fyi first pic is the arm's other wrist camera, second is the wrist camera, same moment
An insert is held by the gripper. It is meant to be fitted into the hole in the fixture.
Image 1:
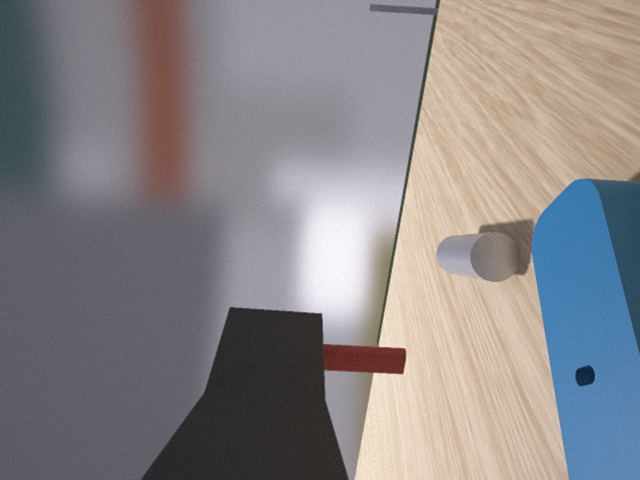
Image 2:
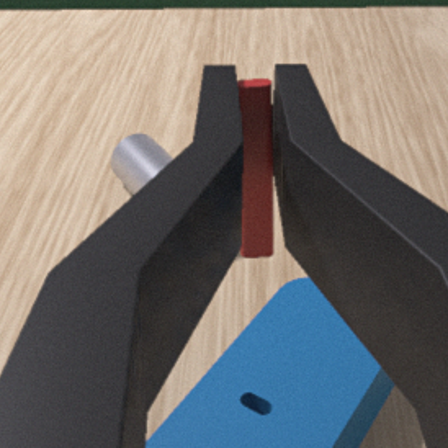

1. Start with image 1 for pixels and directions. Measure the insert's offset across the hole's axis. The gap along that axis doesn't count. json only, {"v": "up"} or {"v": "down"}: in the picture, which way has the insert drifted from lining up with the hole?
{"v": "up"}

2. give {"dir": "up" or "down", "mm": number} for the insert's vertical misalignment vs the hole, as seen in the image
{"dir": "up", "mm": 1}

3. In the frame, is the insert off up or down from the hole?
up
